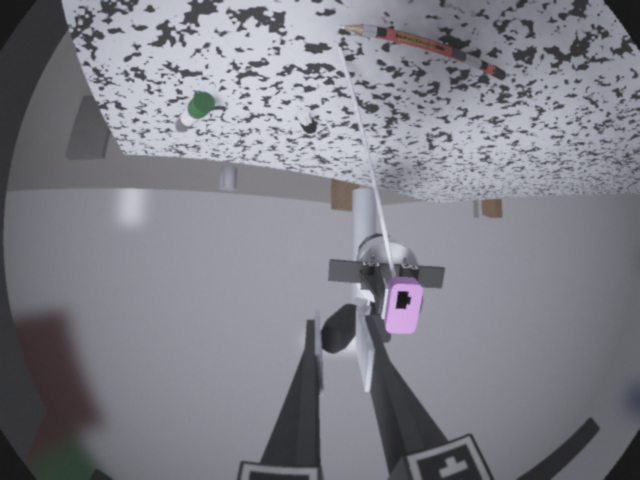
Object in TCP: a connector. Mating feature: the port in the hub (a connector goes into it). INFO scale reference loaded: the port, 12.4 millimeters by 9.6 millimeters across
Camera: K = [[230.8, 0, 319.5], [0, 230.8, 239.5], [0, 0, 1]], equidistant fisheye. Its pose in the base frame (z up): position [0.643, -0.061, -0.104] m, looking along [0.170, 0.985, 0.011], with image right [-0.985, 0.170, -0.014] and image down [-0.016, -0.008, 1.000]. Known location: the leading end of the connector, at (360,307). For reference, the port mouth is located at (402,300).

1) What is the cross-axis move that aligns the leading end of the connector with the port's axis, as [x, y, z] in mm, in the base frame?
[-26.6, 0.3, 3.5]
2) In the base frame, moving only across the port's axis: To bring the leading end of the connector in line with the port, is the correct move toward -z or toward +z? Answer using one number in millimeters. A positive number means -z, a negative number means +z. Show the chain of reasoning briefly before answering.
Move to the right ≈ 24.5 mm, along [-0.96, -0.03, -0.28]
Move further from the camera ≈ 10.9 mm, along [-0.29, 0.10, 0.95]
z: 24.5 × -0.28 + 10.9 × 0.95 = 3.5 mm
=> -3.5
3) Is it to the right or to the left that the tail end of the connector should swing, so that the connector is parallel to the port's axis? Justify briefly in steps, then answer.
Tip at (360,307)
30 mm back along its center line: (338,331)
If it were straight, that would be at (360,335)
The difference has a component of 20.5 px to the left
At about 2.33 px/mm, that's 20.5 / 2.33 = 8.8 mm
Its tail end leans asin(8.8 / 30) = 17° that way, so its tip points to the right
=> Right
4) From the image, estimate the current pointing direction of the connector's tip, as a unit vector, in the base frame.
[-0.31, 0.95, -0.08]
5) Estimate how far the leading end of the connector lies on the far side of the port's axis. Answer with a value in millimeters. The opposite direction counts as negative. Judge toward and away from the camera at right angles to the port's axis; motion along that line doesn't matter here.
-10.9
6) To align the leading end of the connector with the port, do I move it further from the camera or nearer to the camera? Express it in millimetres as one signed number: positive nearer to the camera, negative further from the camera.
-10.9
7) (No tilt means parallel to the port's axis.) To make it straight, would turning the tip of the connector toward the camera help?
Yes
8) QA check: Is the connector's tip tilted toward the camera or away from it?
The tip is tilted 6° away from the camera.
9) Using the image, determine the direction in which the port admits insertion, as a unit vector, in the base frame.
[0.00, 1.00, -0.10]
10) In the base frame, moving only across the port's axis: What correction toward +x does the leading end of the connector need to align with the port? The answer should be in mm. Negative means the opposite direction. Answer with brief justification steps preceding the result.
Move to the right ≈ 24.5 mm, along [-0.96, -0.03, -0.28]
Move further from the camera ≈ 10.9 mm, along [-0.29, 0.10, 0.95]
x: 24.5 × -0.96 + 10.9 × -0.29 = -26.7 mm
=> -26.7
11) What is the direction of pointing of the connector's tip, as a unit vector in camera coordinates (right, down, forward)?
[0.47, -0.09, 0.88]
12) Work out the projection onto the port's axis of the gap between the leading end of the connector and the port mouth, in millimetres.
21.7 mm
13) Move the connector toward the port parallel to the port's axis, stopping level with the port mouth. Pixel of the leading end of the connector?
(360,294)
